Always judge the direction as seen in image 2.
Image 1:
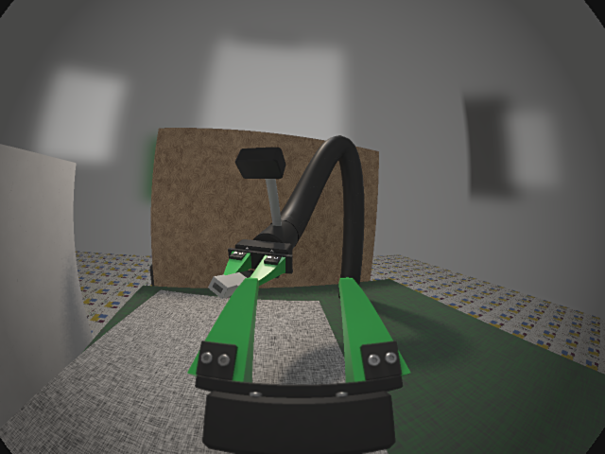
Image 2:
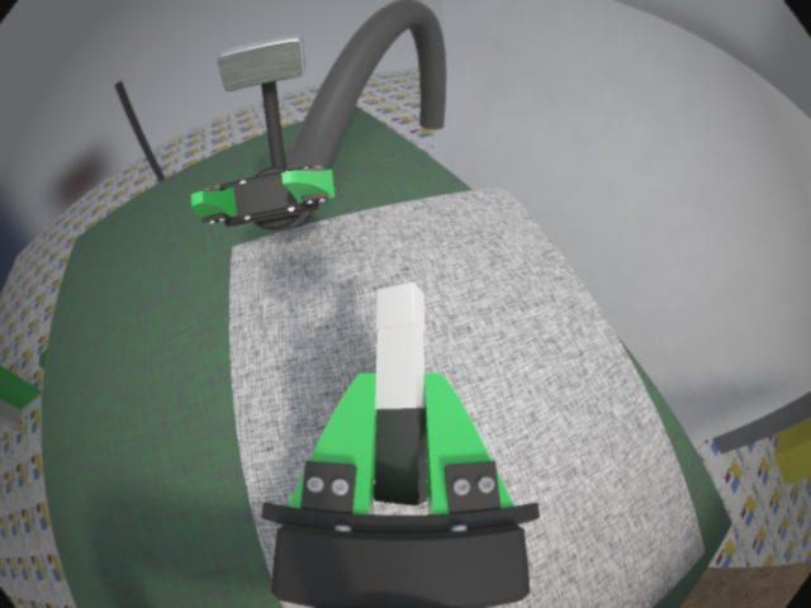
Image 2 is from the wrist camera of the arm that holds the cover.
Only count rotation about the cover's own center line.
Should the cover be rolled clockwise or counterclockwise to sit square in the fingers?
clockwise
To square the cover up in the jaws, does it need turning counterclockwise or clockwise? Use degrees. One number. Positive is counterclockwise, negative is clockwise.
-26
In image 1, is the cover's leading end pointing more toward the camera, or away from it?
toward
